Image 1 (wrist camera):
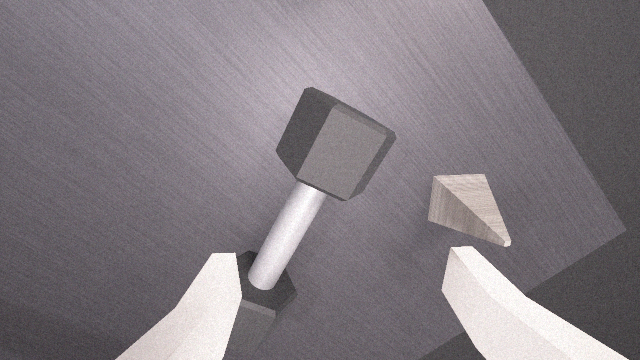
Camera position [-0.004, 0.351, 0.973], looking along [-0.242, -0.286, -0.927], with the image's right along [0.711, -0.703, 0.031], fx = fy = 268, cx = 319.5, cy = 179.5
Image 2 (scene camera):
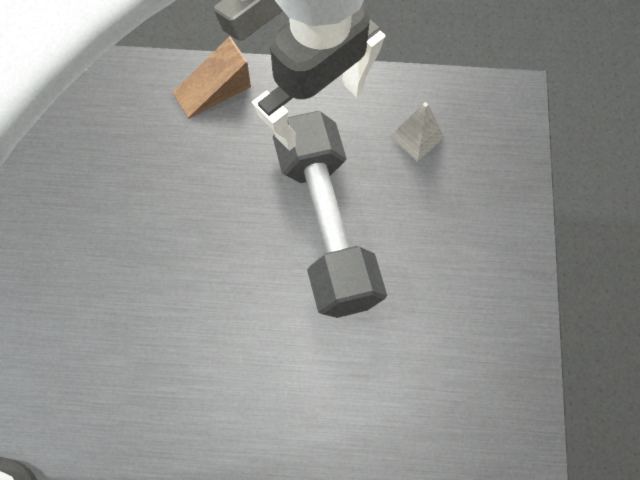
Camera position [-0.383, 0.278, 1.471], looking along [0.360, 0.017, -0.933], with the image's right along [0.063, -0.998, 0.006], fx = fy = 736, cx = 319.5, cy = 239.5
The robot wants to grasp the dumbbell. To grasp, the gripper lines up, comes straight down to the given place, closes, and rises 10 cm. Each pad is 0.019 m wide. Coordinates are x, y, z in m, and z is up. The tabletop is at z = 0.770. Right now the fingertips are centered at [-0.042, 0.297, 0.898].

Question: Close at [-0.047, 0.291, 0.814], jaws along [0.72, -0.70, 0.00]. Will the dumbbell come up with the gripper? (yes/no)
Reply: no
